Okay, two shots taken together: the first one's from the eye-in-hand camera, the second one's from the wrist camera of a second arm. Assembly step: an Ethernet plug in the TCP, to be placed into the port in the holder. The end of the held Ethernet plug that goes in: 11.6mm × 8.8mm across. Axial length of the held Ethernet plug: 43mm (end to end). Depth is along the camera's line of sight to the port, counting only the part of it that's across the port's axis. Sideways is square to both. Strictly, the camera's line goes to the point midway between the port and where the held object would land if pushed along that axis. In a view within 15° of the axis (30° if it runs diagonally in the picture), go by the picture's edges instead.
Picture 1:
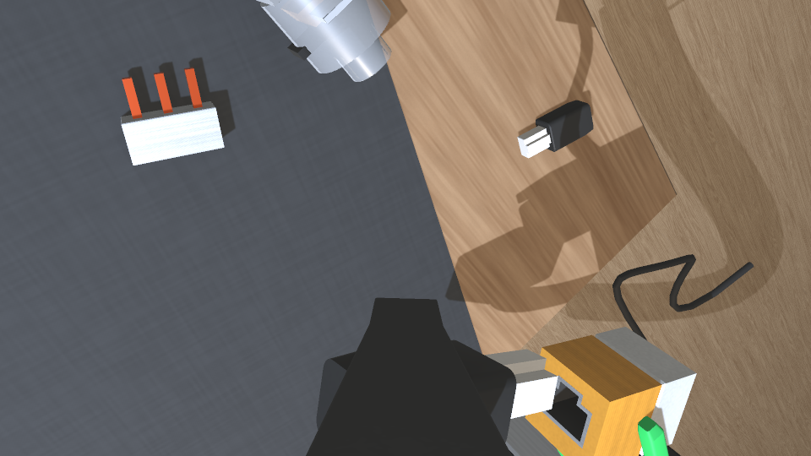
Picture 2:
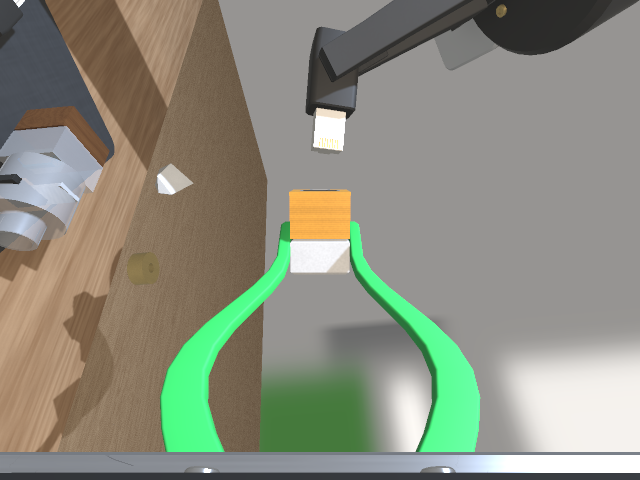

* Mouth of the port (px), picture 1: (563, 410)
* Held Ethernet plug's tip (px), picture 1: (532, 380)
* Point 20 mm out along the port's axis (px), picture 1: (491, 434)
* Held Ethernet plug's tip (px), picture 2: (326, 151)
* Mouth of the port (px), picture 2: (319, 190)
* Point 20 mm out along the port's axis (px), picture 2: (319, 132)
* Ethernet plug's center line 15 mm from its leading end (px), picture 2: (329, 112)
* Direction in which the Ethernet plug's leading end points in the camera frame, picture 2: [-0.08, 1.00, 0.04]
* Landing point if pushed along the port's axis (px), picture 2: (326, 188)
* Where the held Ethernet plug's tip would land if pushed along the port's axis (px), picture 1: (586, 365)
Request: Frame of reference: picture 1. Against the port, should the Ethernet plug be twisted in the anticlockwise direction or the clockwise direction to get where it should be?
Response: clockwise
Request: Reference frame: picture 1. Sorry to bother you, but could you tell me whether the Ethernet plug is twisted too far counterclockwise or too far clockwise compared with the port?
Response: Counterclockwise
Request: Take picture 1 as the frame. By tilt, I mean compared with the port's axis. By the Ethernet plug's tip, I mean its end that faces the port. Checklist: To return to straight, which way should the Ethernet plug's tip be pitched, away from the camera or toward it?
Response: The tip should be pitched 9.8° toward the camera.
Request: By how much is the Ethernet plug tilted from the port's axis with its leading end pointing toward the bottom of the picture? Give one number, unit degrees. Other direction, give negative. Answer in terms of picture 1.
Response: 2.9
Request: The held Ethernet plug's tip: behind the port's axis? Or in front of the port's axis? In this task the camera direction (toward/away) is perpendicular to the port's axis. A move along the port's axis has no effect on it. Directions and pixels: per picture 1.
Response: In front
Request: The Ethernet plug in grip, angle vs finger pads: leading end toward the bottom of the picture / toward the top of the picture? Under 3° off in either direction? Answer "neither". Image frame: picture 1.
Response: Down
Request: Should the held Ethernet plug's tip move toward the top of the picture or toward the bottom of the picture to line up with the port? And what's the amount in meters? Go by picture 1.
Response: 0.0075 m down
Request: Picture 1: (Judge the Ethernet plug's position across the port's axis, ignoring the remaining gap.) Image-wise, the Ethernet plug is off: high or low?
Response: High
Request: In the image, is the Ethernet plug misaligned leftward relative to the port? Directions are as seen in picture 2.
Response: No
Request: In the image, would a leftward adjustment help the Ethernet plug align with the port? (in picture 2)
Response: Yes
